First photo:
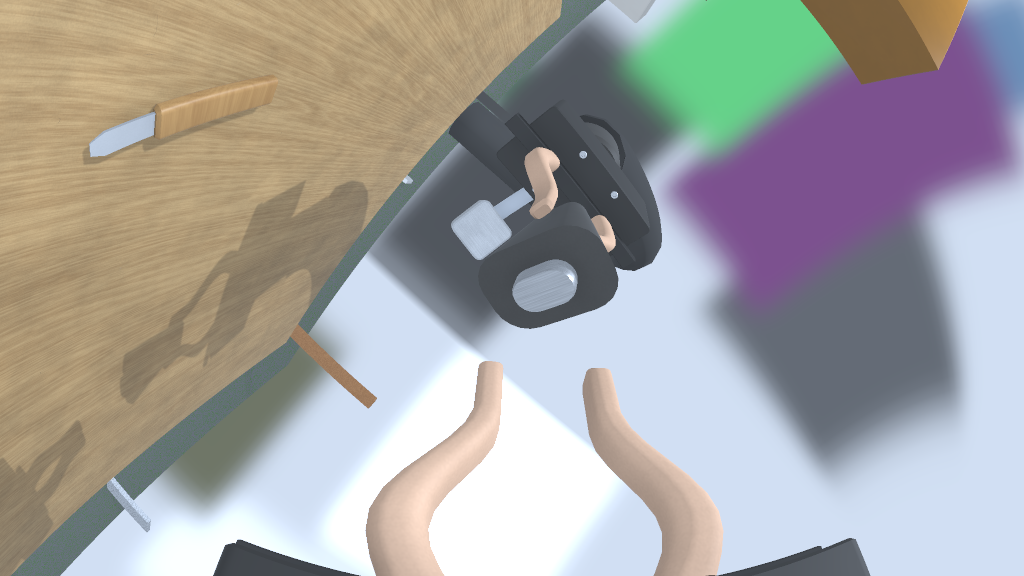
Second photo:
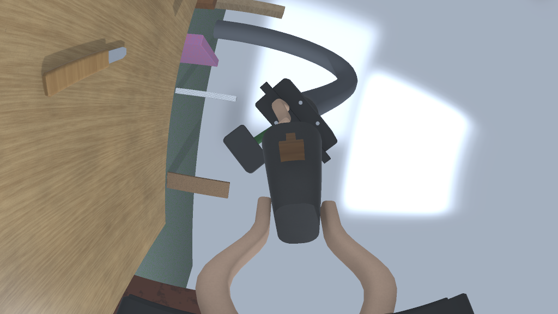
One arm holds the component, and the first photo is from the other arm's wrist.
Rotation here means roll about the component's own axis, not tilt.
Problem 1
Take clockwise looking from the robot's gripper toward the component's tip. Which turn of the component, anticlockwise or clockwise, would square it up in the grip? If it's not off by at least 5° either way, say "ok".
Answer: Clockwise
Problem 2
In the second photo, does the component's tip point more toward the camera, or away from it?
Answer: Away
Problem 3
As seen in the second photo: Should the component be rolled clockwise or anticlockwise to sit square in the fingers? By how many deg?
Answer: 11.2° clockwise
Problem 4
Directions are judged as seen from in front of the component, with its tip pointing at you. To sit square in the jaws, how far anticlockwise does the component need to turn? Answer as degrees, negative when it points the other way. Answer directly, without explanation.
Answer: 11.2
